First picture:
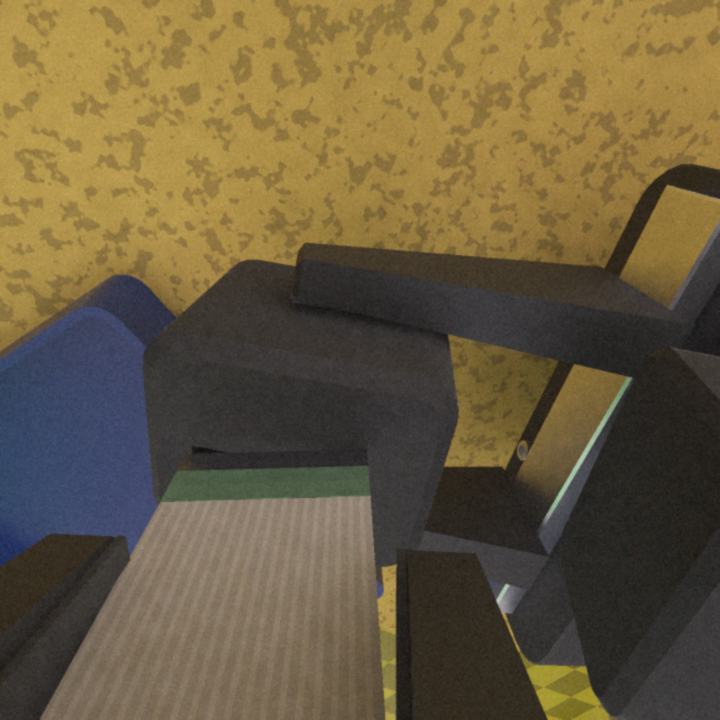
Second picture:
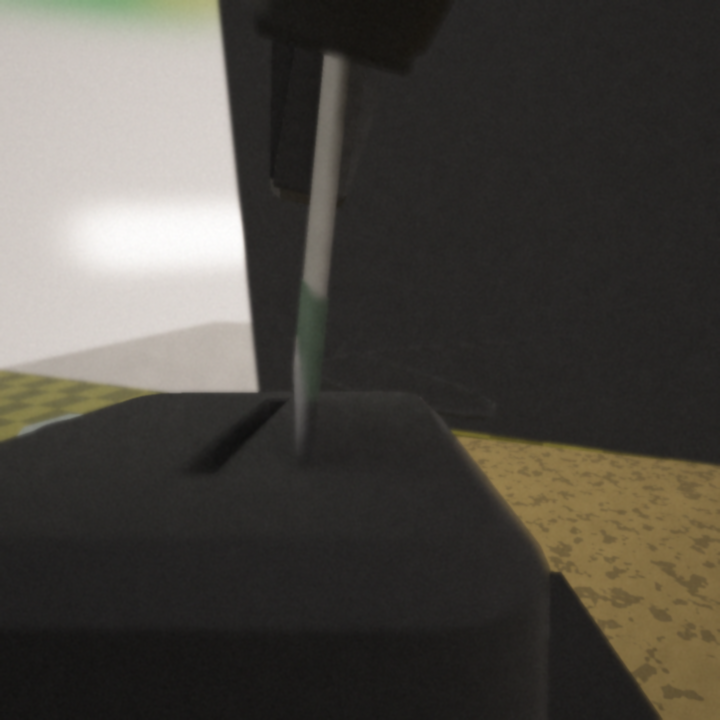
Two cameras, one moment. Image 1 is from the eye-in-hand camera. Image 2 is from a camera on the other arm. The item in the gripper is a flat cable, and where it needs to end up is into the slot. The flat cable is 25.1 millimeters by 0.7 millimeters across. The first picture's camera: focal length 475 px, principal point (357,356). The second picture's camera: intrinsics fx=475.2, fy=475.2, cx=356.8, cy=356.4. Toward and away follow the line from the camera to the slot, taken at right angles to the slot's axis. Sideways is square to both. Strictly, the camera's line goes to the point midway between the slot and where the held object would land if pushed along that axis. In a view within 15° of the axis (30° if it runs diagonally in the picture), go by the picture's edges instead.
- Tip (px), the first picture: (277,453)
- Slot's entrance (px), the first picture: (278,468)
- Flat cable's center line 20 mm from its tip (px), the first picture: (249,565)
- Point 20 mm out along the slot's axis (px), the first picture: (232,590)
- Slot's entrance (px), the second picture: (249,423)
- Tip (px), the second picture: (299,403)
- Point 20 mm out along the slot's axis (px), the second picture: (243,185)
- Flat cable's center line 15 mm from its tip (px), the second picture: (316,222)
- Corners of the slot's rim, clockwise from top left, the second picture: (176,472), (269,398), (287,398), (211,472)
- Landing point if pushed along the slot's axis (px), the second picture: (299,423)
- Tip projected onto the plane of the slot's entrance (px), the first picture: (280,445)

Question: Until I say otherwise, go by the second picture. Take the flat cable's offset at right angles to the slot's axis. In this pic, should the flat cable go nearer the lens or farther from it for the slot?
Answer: Farther

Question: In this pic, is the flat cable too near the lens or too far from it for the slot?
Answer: Too near

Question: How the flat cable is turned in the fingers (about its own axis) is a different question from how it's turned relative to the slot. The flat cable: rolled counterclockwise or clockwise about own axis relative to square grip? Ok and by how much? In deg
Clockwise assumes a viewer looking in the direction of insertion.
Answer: 0°

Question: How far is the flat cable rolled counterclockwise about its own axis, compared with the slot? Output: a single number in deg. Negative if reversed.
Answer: 10

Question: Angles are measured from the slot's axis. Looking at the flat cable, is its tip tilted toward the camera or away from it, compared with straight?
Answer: away

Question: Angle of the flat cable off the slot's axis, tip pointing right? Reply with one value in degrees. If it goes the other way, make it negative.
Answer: -6

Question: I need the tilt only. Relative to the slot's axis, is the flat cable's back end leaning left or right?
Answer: Right
